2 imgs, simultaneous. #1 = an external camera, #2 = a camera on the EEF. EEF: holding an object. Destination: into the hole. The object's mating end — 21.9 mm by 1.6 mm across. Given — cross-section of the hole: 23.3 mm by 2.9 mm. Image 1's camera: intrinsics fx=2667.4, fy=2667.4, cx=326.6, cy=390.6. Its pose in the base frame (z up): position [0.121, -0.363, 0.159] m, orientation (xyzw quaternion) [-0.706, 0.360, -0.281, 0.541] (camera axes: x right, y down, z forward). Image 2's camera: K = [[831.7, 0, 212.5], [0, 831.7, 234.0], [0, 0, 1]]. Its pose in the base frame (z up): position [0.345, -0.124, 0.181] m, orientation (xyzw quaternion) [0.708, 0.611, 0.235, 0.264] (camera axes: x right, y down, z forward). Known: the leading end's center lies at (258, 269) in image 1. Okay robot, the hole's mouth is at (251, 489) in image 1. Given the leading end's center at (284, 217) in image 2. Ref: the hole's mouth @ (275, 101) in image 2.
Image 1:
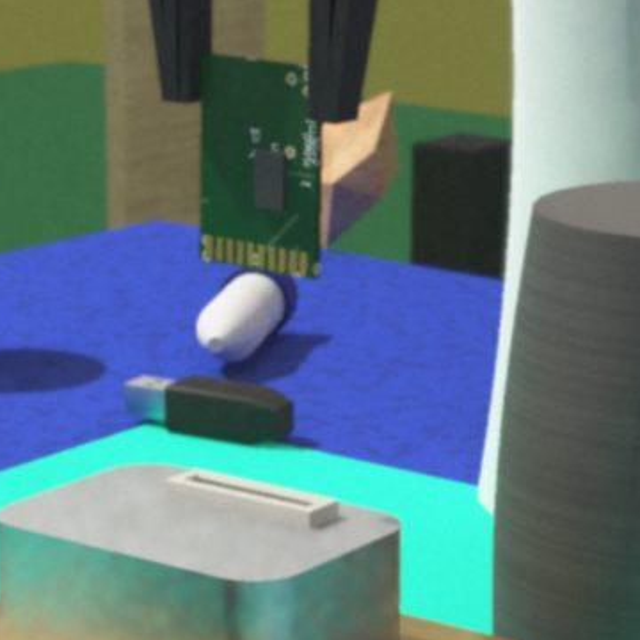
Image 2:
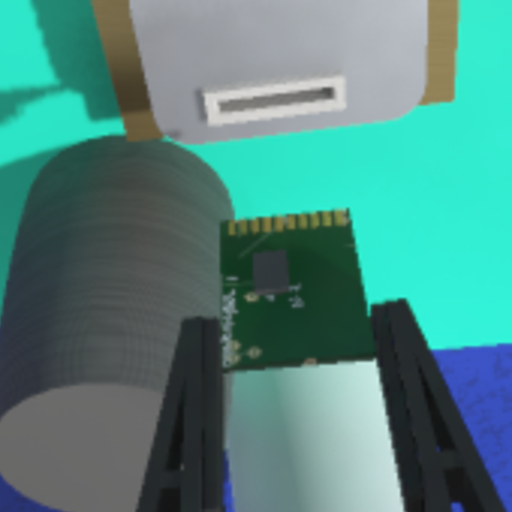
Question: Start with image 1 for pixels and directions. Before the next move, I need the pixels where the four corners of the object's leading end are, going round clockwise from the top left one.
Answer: (199, 259), (205, 258), (320, 278), (313, 280)

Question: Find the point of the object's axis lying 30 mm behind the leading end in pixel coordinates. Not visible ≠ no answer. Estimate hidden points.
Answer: (261, 72)

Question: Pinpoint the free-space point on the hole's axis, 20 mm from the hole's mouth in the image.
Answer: (251, 365)

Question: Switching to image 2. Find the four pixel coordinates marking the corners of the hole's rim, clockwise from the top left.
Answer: (217, 102), (332, 87), (333, 100), (219, 114)

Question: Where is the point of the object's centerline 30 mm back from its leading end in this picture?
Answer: (297, 353)

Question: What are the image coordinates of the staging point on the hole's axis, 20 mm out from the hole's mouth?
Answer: (282, 160)

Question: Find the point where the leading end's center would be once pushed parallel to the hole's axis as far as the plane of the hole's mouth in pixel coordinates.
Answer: (271, 105)

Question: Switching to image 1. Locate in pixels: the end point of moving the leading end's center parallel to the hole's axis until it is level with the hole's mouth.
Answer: (258, 489)

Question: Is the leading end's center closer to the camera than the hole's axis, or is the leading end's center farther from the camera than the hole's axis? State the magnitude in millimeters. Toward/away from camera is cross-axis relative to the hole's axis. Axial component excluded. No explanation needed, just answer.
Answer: farther, 0.2 mm

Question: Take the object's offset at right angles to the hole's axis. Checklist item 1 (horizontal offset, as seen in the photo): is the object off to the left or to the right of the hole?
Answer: Right

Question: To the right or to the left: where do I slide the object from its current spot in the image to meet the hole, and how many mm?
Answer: To the left, 1.2 mm
